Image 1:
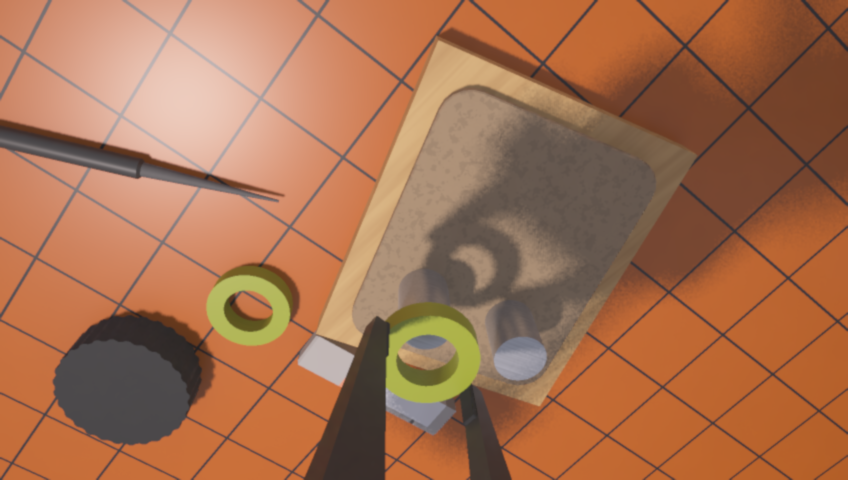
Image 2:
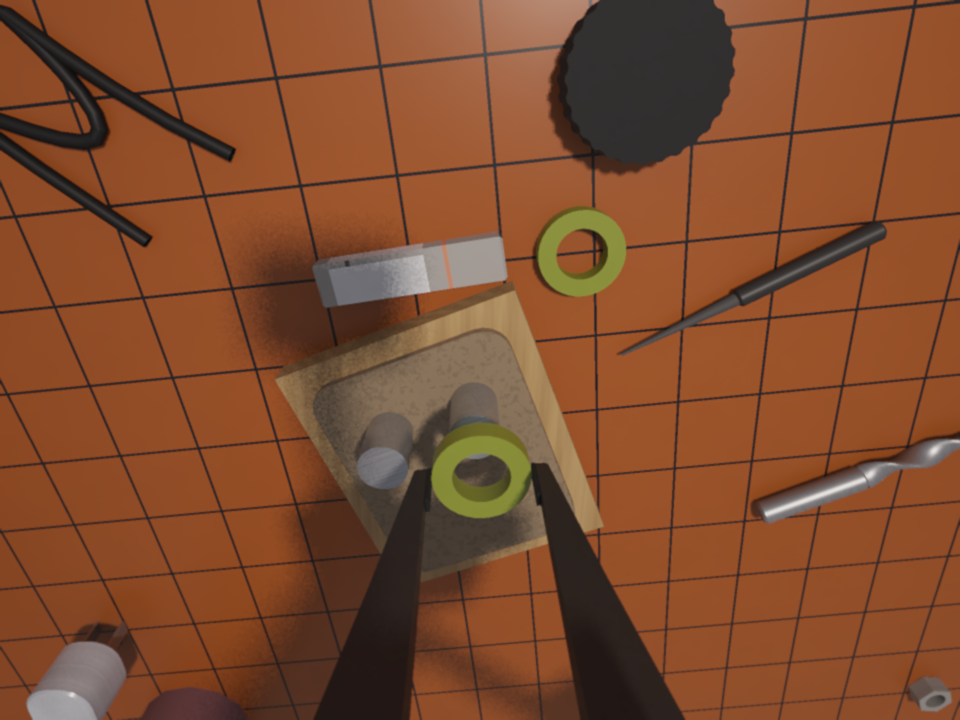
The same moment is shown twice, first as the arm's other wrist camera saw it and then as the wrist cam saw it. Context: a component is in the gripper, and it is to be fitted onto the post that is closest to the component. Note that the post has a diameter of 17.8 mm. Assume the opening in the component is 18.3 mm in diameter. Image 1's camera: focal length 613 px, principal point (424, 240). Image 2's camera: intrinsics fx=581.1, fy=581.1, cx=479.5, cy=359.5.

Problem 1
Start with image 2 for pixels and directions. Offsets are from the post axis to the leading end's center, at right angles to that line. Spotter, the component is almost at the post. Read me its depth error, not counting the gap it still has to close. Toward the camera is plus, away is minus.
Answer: -1.3 mm

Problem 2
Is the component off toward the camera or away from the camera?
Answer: away from the camera

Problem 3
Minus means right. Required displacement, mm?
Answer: 1.8 mm
